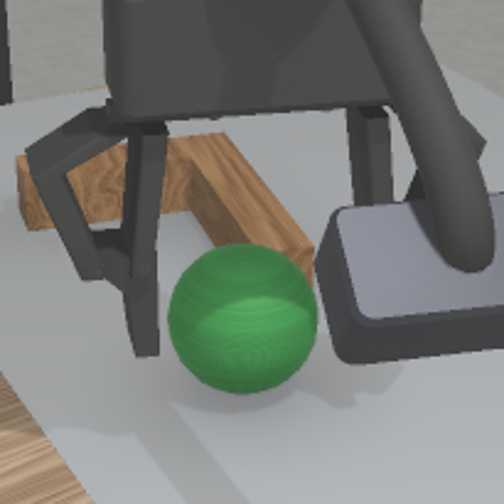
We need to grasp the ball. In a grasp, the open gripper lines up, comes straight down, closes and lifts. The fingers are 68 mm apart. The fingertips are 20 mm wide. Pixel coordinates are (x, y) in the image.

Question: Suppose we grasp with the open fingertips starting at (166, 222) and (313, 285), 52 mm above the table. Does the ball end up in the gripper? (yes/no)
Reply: no
